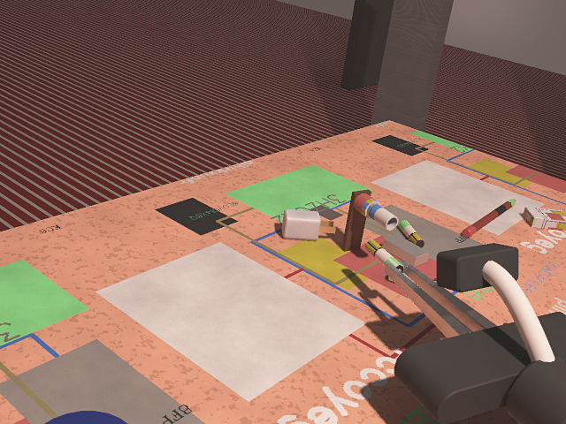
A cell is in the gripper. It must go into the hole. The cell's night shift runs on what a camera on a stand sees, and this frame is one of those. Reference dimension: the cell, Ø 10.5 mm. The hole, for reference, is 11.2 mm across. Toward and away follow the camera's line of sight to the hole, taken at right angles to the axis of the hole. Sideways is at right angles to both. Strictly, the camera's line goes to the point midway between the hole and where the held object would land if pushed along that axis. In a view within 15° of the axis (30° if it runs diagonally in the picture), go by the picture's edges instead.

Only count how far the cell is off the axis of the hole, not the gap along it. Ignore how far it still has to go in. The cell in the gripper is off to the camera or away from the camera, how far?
To the camera, 19 mm.

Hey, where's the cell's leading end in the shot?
[370, 244]

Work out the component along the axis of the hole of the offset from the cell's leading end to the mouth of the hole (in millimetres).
11 mm

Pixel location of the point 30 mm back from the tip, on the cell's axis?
[389, 262]

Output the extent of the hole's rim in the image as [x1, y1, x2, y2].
[387, 217, 397, 229]

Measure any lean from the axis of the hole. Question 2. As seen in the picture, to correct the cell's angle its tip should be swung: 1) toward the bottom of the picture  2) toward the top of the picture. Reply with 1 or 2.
1

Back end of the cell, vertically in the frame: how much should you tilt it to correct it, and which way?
3°, up

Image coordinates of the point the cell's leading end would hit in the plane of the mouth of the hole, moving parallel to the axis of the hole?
[362, 238]

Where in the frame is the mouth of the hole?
[392, 223]

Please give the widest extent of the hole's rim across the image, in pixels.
13 px

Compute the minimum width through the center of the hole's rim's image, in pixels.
8 px

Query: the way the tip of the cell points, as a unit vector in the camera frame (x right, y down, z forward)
[-0.43, -0.44, 0.79]

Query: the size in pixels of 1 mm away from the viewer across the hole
0.7

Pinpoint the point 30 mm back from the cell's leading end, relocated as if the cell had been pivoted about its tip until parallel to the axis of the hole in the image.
[392, 261]

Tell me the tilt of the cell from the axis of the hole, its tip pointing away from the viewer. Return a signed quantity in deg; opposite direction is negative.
4

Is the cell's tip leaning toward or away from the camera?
It's leaning away from the camera.
